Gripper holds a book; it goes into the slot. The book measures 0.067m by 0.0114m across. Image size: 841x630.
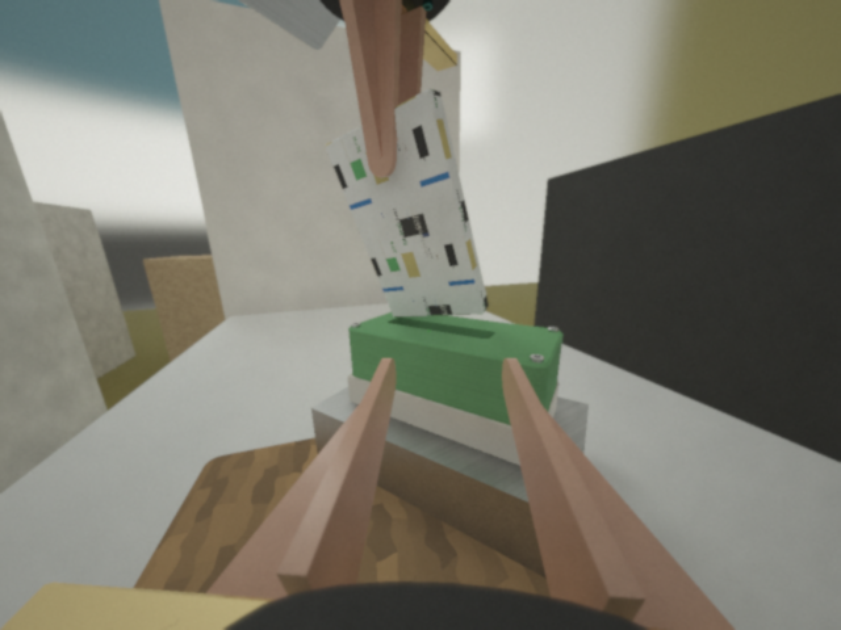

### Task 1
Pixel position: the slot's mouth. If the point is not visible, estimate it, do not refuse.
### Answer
[437, 326]
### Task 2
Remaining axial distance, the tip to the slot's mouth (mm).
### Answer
7.4 mm
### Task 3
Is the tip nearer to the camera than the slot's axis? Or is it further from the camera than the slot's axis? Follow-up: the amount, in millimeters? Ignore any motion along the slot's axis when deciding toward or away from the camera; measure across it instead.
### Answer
Hard to tell from this view: somewhere between 2.0 mm further and 14.0 mm further. A closer look or another angle would help.
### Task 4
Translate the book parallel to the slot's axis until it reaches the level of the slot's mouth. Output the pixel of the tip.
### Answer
[437, 322]
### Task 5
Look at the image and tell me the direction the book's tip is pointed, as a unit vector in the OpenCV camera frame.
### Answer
[0.30, 0.85, 0.43]
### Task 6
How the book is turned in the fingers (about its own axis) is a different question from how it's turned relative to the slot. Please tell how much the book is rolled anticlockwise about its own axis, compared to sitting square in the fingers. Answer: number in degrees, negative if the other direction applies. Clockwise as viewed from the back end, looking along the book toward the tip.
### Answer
-1
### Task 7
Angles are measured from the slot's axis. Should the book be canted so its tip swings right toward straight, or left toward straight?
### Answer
Left
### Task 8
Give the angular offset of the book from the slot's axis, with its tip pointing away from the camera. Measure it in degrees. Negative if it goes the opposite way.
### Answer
12
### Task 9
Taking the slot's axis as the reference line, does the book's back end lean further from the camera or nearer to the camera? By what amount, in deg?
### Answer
nearer, 12 degrees
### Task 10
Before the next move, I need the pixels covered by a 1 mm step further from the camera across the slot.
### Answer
0.5
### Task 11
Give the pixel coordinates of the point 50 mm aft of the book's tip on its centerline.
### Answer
[413, 236]
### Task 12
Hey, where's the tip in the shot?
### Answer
[437, 311]
